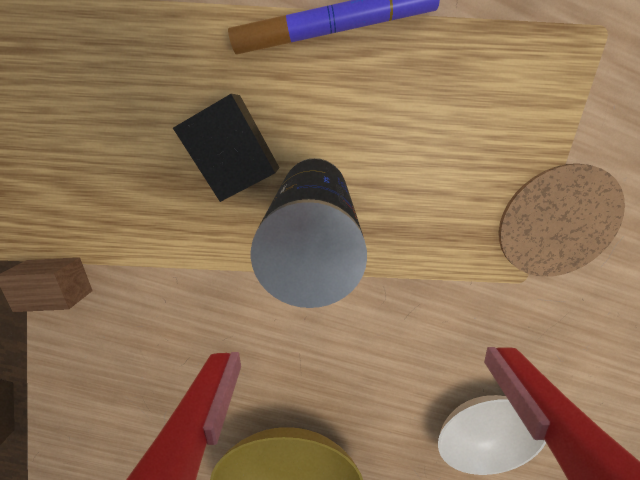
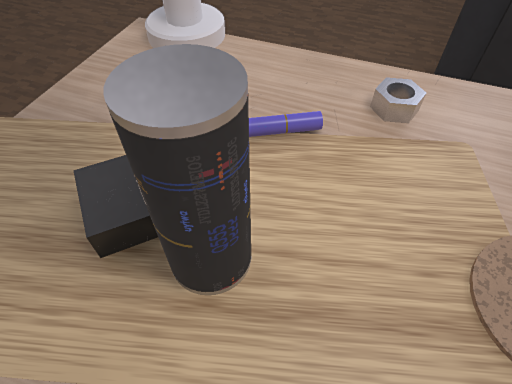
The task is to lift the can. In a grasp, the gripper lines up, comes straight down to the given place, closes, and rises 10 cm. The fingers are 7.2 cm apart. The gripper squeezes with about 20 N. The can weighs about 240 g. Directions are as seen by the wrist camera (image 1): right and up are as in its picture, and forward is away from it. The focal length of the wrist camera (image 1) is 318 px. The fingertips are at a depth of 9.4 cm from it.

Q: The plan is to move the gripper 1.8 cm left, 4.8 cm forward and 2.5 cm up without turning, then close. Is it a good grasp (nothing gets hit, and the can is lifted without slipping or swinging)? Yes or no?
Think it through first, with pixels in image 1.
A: Open fingertips: (227, 263) and (387, 259)
Their height above the table: 13.7 cm
Way in: clear.
Between the pads: nothing. They close 0.3 cm short of it.
Answer: No

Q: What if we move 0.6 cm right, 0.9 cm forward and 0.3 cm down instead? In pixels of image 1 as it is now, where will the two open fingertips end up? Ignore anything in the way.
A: (266, 358) and (489, 354)
